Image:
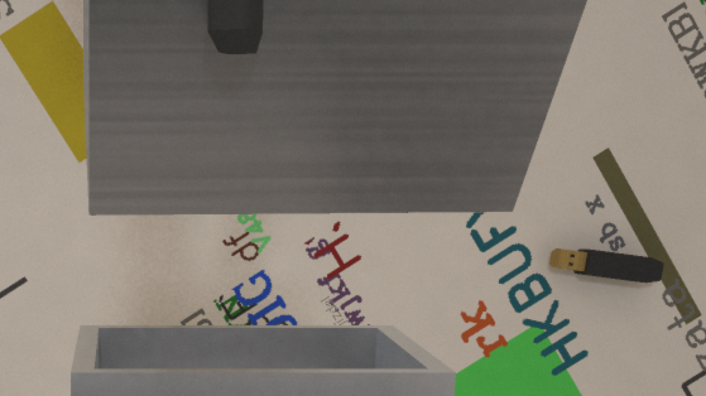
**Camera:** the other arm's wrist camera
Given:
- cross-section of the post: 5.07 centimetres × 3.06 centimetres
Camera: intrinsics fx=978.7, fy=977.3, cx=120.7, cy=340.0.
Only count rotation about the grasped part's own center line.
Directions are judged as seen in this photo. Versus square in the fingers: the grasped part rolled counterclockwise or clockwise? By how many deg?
counterclockwise, 30°
